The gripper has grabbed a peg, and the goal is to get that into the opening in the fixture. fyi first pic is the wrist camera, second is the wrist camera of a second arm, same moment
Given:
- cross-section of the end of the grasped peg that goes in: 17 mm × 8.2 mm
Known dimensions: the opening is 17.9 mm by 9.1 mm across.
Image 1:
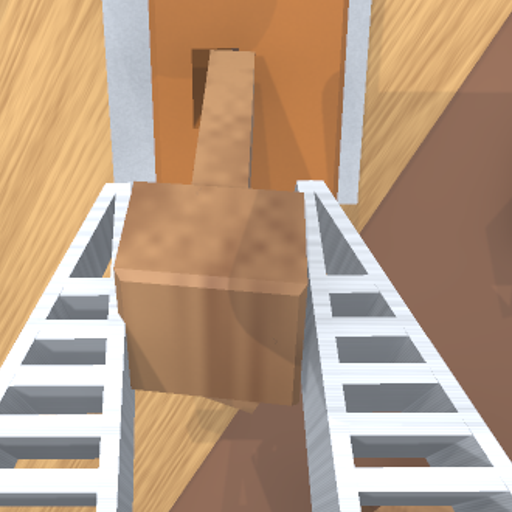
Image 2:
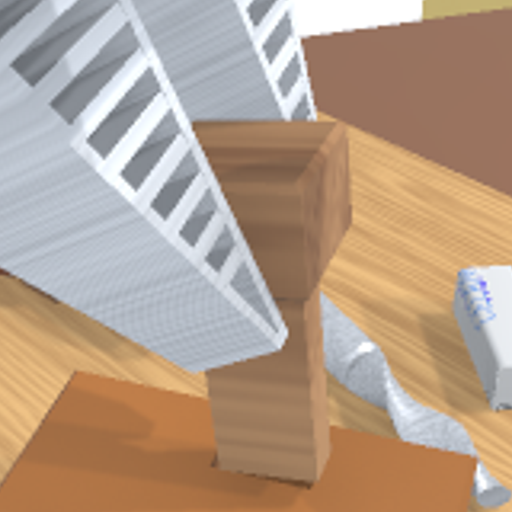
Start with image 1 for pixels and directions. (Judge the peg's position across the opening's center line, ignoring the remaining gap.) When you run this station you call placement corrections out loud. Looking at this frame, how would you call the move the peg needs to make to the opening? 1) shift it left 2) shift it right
1
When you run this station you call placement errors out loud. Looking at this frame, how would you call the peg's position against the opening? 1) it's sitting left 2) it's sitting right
2
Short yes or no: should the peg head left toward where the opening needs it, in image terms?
Yes
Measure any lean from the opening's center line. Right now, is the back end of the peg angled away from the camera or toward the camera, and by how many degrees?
Away from the camera, 7 degrees
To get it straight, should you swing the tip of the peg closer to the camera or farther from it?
farther
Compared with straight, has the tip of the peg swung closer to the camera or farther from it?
closer
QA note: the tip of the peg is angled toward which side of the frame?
Right
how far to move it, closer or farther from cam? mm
farther, 2.0 mm
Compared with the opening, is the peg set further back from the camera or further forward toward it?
Further forward
